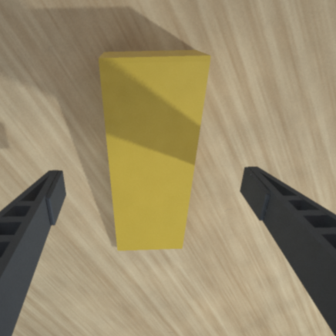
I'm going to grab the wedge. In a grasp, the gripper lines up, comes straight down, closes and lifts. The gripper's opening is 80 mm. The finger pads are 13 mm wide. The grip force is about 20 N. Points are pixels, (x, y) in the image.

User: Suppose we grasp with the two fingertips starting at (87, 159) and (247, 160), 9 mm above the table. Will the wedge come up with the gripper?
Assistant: Yes
